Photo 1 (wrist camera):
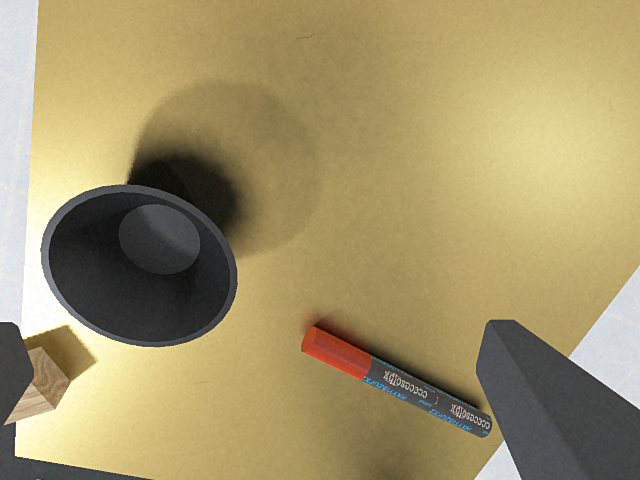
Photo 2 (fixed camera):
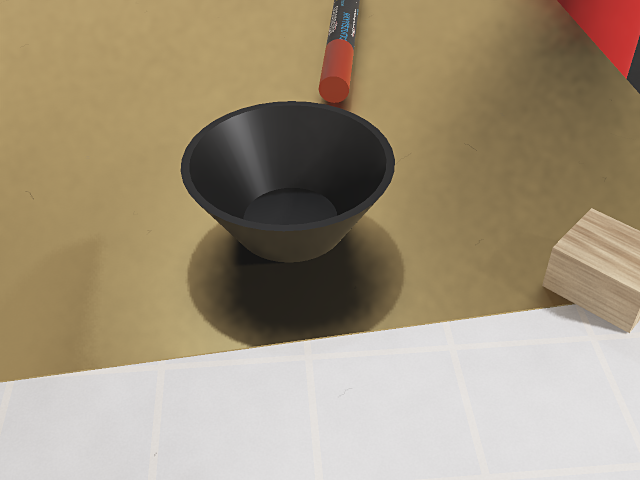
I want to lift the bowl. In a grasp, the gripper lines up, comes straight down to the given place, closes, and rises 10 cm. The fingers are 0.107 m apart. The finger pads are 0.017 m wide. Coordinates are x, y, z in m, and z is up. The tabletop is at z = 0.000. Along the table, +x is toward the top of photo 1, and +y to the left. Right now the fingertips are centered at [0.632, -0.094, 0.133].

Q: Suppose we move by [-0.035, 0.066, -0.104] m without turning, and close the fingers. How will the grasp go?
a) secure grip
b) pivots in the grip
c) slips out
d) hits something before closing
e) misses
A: a

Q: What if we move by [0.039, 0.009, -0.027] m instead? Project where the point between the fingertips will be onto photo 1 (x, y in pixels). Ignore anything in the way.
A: [222, 153]

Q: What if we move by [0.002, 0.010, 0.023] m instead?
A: [196, 421]

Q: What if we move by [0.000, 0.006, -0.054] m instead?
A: [252, 238]

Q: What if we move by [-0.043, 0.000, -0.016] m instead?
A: [271, 417]
